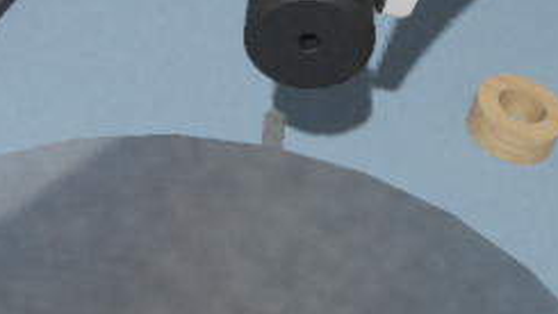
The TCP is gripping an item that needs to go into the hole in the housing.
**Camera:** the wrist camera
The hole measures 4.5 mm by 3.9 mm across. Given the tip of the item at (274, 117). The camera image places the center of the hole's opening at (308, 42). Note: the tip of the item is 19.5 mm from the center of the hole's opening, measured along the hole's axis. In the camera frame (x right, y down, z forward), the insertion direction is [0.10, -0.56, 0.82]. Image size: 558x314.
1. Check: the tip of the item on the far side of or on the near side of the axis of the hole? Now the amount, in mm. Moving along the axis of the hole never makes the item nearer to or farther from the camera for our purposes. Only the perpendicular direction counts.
0.7 mm to the far side
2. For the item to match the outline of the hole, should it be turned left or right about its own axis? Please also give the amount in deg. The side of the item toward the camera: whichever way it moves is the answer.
Hard to tell from this view: probably between 0 degrees and 30 degrees right. A closer look or another angle would help.
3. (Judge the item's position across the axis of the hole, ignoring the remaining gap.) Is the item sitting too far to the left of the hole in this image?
Yes
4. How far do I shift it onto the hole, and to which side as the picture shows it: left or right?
5.0 mm to the right
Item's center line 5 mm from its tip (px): (273, 137)
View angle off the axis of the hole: 39 degrees
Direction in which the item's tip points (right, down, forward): [0.10, -0.56, 0.82]
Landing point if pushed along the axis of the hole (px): (280, 43)
